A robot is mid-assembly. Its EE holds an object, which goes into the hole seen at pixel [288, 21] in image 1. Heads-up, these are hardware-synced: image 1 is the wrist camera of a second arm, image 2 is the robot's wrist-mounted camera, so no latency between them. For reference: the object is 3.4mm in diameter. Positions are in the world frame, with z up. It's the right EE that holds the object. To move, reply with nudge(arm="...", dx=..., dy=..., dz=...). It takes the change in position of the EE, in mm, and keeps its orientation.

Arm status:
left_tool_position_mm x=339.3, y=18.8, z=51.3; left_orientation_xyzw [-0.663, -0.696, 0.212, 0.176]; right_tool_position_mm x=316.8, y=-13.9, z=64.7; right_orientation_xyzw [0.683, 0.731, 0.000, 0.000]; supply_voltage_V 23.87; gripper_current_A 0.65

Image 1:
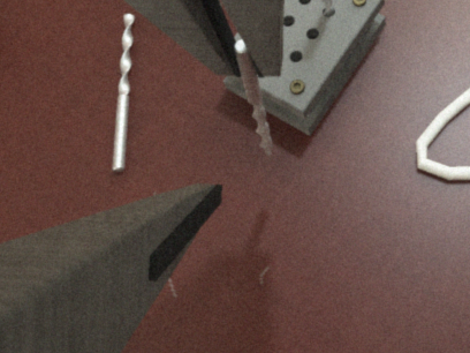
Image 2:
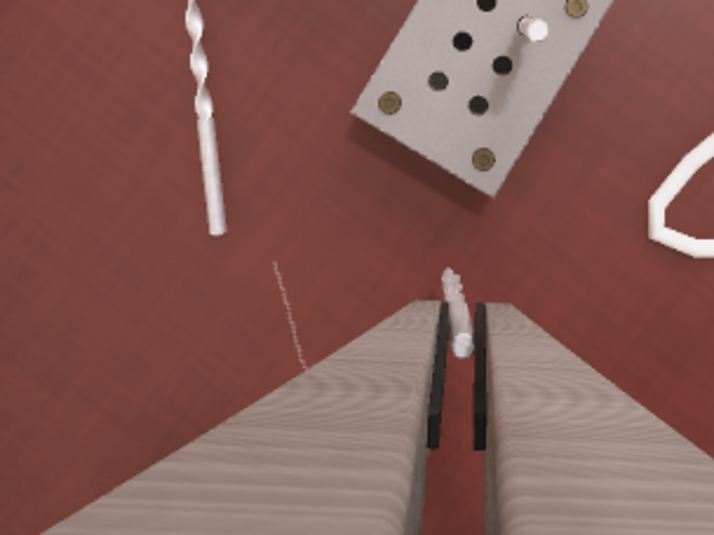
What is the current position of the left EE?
x=339.3, y=18.8, z=51.3
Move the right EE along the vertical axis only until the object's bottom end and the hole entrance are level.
nudge(arm="right", dx=0.0, dy=0.0, dz=-6.1)
